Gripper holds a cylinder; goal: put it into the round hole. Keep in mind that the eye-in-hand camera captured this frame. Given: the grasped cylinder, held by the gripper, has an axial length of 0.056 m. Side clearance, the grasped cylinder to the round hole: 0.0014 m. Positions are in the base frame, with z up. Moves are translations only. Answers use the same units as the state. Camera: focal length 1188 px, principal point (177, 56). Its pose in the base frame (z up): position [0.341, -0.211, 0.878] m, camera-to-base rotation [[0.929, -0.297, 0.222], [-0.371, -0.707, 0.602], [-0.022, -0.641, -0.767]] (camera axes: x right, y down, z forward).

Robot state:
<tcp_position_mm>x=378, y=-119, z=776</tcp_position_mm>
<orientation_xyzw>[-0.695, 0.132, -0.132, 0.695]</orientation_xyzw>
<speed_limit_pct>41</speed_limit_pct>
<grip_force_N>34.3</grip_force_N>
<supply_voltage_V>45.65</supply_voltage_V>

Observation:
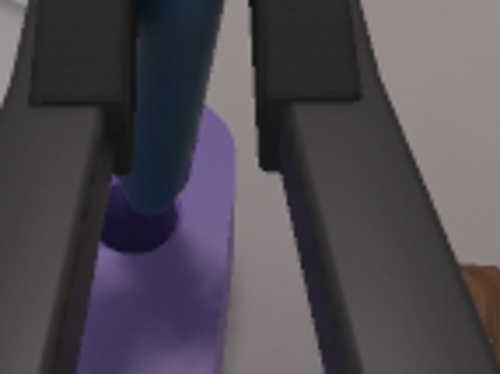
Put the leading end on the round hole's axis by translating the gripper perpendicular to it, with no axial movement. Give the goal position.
x=376, y=-116, z=776

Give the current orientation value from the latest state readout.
[-0.695, 0.132, -0.132, 0.695]
